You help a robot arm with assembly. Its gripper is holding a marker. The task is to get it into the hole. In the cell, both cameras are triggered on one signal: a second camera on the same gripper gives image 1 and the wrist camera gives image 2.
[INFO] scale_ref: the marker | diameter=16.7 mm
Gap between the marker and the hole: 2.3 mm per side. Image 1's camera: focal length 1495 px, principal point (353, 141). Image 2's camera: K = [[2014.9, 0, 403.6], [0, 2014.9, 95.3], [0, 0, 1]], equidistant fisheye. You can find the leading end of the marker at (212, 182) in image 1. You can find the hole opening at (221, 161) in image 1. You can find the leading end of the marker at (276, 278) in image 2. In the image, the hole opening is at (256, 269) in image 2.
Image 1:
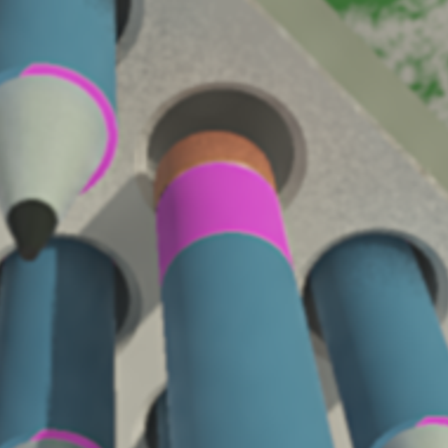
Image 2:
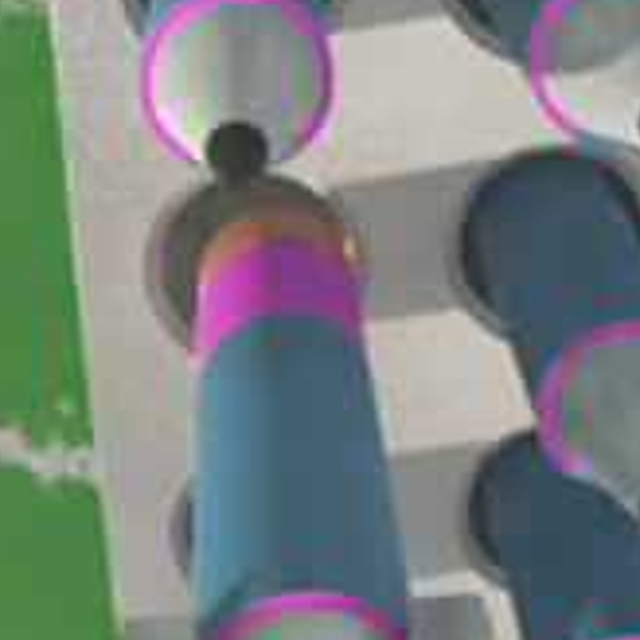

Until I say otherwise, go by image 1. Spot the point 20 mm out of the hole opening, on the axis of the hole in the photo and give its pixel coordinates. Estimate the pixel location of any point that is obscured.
(232, 228)
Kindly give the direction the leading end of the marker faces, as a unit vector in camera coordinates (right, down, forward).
[-0.15, -0.42, 0.89]
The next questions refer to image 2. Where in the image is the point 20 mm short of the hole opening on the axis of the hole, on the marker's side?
(258, 340)
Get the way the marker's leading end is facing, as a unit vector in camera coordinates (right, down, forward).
[-0.09, -0.27, 0.96]
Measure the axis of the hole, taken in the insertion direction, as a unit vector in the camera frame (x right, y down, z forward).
[-0.08, -0.27, 0.96]
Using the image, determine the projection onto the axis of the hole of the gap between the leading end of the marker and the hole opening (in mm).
3.4 mm
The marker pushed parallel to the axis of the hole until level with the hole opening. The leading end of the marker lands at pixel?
(275, 266)
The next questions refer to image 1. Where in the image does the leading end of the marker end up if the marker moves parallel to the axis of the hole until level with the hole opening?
(211, 172)
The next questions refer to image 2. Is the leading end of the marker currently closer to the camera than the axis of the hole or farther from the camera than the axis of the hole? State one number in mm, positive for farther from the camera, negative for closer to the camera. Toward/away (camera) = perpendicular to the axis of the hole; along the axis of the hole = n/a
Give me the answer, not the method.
-0.2
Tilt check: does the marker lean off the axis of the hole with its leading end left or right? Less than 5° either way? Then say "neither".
neither
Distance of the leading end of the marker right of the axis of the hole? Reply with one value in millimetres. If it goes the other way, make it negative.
2.1
